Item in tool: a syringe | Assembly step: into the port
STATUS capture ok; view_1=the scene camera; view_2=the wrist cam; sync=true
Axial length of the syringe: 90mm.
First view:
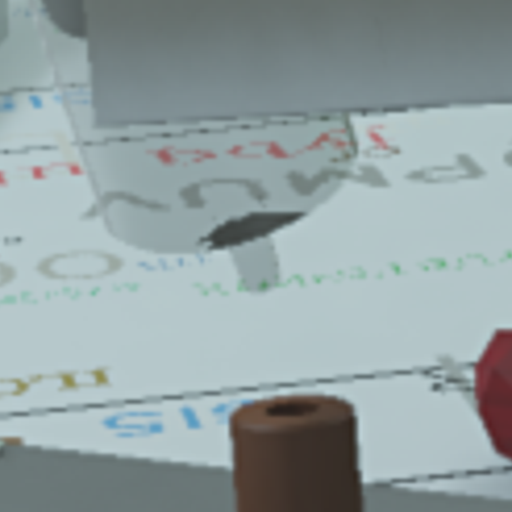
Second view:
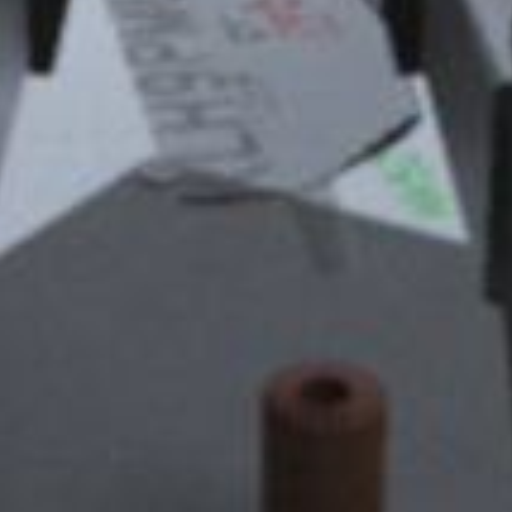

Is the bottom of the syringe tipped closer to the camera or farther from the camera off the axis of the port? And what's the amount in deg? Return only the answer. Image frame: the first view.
farther, 18°
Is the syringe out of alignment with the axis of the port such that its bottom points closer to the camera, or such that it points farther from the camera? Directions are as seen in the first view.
farther
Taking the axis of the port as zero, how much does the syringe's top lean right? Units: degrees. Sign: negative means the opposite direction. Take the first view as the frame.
-11
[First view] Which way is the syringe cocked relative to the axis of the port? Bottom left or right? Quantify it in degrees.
right, 11°
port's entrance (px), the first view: [291, 409]
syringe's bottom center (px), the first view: [262, 282]
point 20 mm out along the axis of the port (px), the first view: [274, 192]
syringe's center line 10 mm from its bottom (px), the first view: [232, 190]
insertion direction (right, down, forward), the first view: [0.09, 0.98, 0.16]
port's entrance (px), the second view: [324, 390]
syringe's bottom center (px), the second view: [337, 268]
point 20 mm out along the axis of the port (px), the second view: [328, 193]
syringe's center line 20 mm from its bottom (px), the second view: [267, 62]
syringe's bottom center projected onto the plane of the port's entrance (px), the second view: [334, 380]
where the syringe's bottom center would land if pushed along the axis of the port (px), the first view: [272, 407]
